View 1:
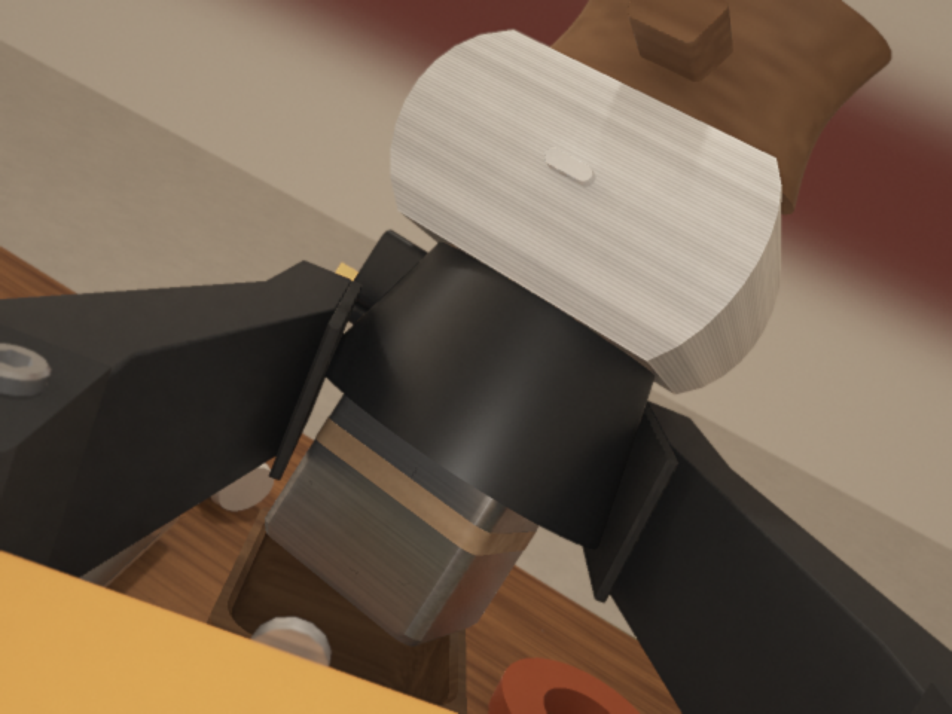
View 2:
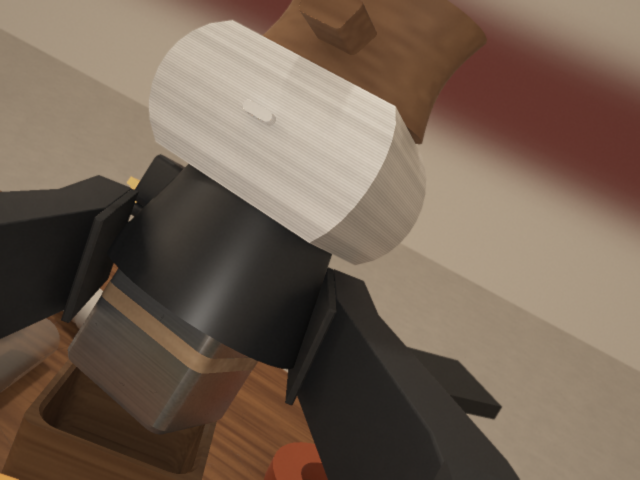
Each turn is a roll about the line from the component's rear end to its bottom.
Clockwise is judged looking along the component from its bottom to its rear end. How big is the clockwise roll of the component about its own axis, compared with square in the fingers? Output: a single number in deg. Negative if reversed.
-27
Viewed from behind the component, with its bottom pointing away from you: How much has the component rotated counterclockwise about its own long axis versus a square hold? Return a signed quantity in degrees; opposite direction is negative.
-27
